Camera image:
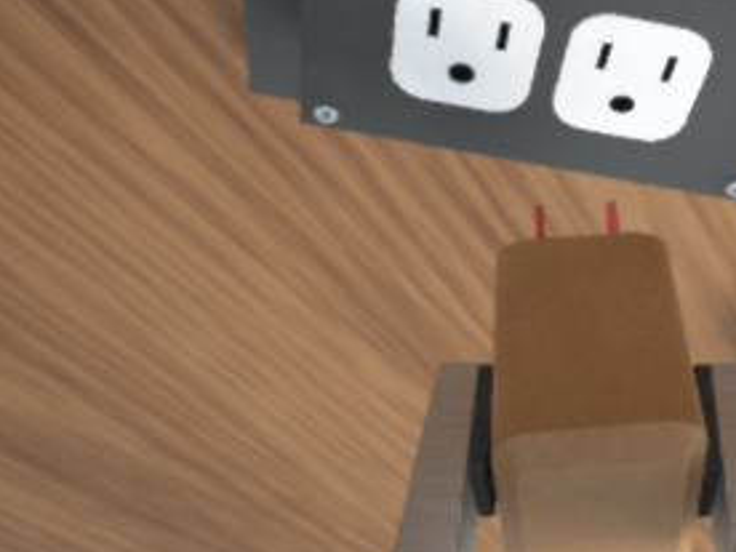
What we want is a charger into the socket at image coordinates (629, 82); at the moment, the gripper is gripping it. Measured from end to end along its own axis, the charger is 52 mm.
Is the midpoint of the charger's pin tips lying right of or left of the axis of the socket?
left
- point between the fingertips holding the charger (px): (594, 390)
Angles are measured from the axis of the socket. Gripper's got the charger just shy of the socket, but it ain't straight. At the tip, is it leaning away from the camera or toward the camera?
Away
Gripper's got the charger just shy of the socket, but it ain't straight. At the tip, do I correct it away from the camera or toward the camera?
Toward
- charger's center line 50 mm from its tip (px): (601, 515)
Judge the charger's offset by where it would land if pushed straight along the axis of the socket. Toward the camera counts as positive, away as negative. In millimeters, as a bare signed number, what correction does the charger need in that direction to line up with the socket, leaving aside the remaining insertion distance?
15.2
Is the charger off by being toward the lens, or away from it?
Away from the lens, 15.2 mm.
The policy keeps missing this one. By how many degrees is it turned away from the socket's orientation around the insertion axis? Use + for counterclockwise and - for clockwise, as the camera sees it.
13°
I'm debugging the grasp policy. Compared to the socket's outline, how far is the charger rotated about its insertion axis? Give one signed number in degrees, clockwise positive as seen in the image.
-13°
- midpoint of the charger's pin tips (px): (575, 234)
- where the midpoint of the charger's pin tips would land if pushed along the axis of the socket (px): (580, 137)
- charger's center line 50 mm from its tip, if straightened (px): (560, 531)
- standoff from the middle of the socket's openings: 24.8 mm
